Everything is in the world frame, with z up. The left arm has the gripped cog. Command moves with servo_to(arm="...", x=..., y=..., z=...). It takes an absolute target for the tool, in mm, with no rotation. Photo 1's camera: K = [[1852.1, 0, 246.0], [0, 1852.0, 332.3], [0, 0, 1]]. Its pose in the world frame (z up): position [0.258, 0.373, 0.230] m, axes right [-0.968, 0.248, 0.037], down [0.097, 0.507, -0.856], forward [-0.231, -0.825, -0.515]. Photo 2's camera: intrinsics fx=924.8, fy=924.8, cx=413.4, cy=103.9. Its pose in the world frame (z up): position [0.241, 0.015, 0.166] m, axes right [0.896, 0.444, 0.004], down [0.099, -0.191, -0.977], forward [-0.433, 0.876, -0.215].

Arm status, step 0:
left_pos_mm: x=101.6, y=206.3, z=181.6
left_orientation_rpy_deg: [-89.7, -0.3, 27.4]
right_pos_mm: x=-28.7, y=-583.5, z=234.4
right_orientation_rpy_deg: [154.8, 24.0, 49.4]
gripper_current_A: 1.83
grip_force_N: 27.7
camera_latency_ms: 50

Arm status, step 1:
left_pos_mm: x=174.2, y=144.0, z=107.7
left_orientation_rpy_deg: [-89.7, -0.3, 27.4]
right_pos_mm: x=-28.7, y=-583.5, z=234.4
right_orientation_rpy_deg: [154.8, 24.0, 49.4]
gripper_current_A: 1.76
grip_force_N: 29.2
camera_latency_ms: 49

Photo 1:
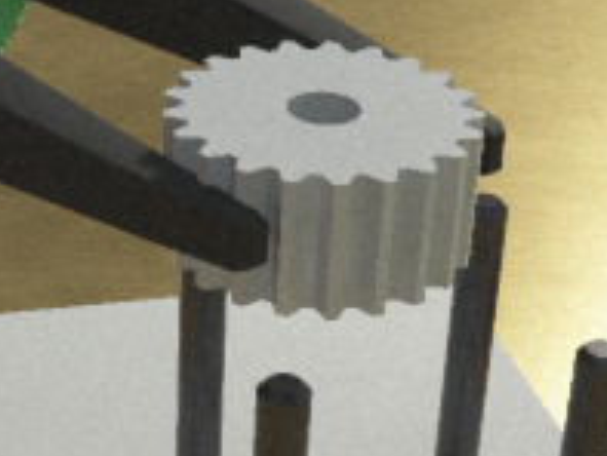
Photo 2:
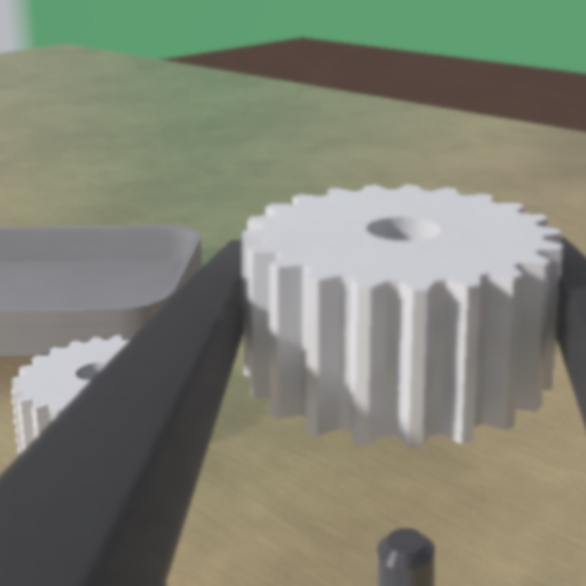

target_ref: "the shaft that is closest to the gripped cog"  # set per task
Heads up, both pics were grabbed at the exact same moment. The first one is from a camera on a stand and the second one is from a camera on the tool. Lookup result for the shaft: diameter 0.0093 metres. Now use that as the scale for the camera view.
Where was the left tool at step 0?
x=101.6, y=206.3, z=181.6

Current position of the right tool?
x=-28.7, y=-583.5, z=234.4

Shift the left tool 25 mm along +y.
servo_to(arm="left", x=174.2, y=169.0, z=107.7)

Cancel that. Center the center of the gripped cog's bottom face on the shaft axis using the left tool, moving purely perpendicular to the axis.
servo_to(arm="left", x=177.0, y=140.9, z=107.7)
